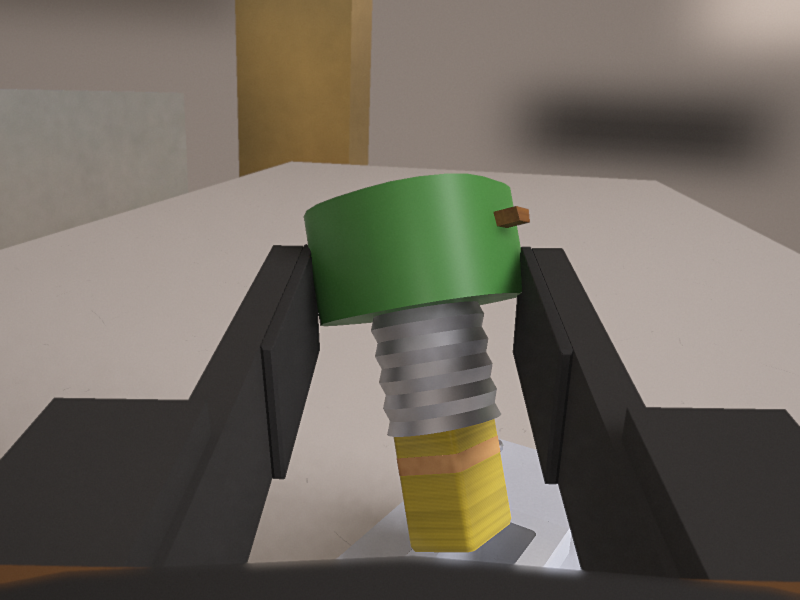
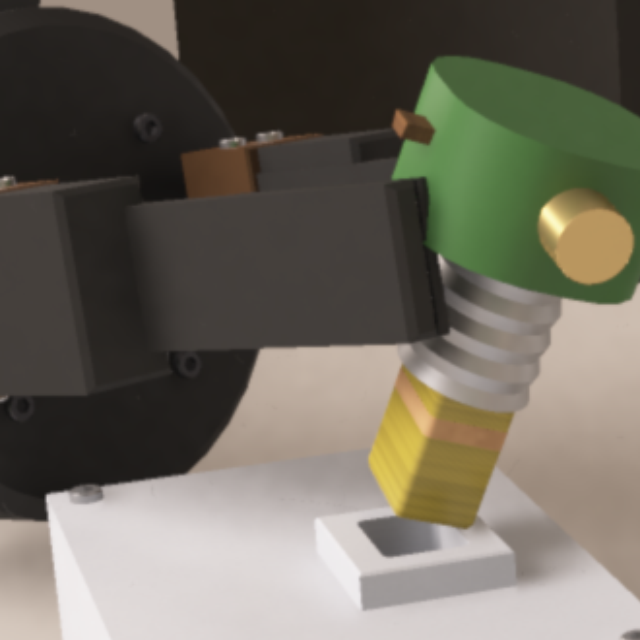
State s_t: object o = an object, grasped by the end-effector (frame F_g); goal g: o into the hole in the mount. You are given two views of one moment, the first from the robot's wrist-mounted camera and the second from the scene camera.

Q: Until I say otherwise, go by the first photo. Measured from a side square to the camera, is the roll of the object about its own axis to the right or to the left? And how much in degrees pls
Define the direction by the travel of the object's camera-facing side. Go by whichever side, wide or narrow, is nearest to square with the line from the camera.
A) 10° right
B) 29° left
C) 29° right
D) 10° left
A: B
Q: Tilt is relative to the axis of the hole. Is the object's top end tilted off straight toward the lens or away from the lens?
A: Away from the lens, 19 degrees.
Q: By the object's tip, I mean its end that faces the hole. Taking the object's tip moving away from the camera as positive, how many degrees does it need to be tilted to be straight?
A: 19°
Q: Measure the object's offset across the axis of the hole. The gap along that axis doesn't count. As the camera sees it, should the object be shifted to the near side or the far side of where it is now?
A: the far side
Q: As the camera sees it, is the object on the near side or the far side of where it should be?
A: the near side
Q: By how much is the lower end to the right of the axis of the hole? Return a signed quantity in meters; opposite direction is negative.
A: -0.0043
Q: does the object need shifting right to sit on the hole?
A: yes
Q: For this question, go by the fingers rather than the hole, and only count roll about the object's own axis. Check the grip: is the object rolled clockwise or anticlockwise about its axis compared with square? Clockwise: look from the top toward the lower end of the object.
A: Clockwise
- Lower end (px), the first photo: [463, 536]
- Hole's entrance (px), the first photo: [487, 544]
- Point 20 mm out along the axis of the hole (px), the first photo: [496, 442]
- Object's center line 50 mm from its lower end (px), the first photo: [416, 251]
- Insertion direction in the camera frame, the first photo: [-0.04, 0.96, 0.28]
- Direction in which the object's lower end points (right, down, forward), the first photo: [0.16, 0.98, -0.07]
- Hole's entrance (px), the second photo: [411, 533]
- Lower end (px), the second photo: [418, 496]
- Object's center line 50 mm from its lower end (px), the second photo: [536, 171]
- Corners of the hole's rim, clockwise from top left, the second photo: [354, 521], [437, 508], [471, 544], [384, 558]
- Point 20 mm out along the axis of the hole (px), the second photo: [401, 394]
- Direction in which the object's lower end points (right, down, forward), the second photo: [-0.34, 0.89, 0.31]
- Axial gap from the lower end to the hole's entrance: 0.0036 m
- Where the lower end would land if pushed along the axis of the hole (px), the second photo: [420, 520]
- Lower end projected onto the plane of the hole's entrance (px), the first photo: [462, 554]
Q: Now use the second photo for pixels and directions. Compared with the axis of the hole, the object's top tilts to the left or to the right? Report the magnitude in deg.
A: Right, 22°
